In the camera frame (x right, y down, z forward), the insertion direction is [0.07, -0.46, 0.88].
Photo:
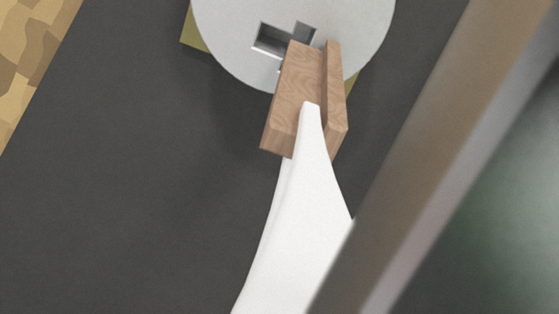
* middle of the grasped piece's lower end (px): [309, 55]
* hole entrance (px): [281, 44]
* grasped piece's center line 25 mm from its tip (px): [307, 72]
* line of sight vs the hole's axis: 14°
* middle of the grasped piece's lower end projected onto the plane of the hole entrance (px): [309, 54]
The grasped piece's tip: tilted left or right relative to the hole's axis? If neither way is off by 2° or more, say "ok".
ok
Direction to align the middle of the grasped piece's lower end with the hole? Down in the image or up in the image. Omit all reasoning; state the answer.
up
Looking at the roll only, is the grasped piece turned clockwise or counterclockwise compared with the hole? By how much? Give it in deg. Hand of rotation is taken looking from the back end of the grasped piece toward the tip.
1° counterclockwise
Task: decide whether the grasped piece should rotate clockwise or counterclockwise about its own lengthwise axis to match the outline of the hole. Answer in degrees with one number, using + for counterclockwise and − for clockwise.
-1
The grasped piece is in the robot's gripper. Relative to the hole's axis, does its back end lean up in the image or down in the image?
down
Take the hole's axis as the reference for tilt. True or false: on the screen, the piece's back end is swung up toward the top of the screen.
False
